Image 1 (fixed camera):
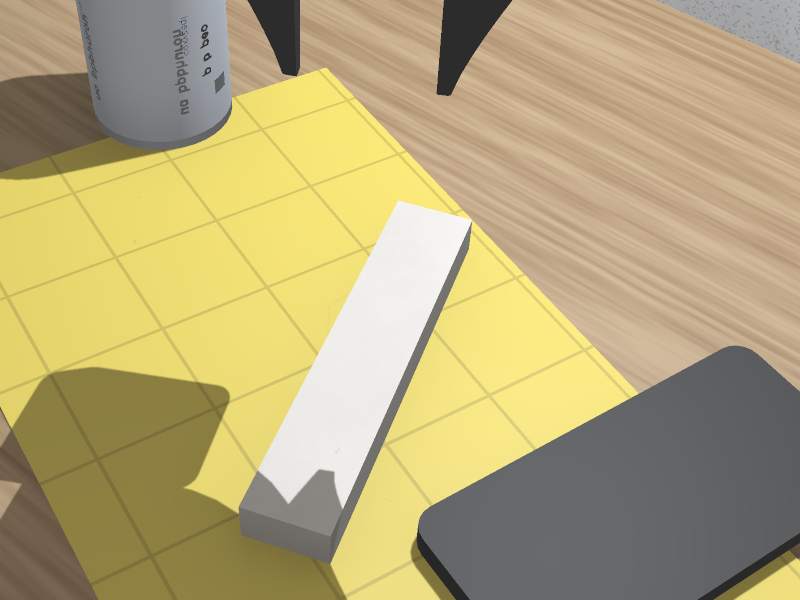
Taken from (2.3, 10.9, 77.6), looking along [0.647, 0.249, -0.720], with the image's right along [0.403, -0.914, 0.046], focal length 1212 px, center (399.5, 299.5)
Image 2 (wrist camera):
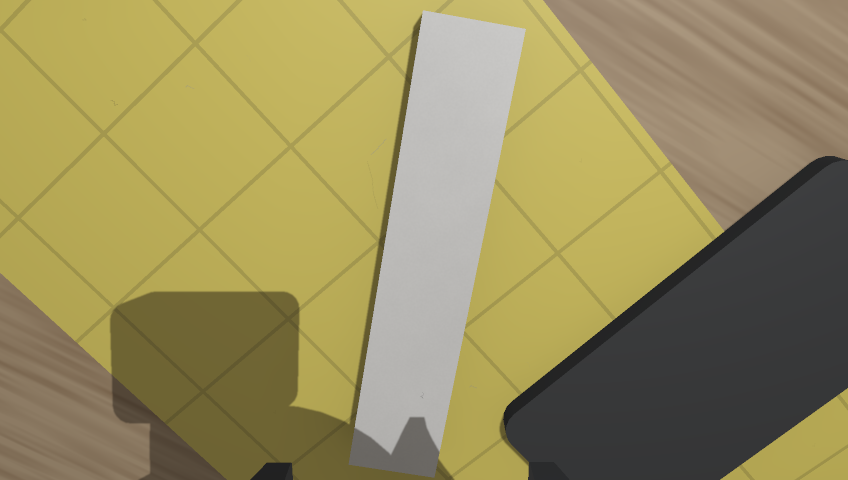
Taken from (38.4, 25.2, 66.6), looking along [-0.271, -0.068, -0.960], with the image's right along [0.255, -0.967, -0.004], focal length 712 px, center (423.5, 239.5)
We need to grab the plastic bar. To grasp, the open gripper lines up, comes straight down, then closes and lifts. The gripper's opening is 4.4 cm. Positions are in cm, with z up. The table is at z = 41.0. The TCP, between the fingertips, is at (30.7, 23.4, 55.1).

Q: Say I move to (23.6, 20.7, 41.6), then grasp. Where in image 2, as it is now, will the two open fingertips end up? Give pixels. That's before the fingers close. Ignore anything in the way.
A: (384, 438) and (495, 438)

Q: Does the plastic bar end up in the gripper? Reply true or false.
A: false

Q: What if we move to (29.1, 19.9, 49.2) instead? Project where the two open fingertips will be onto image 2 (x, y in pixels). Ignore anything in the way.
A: (446, 426) and (606, 425)
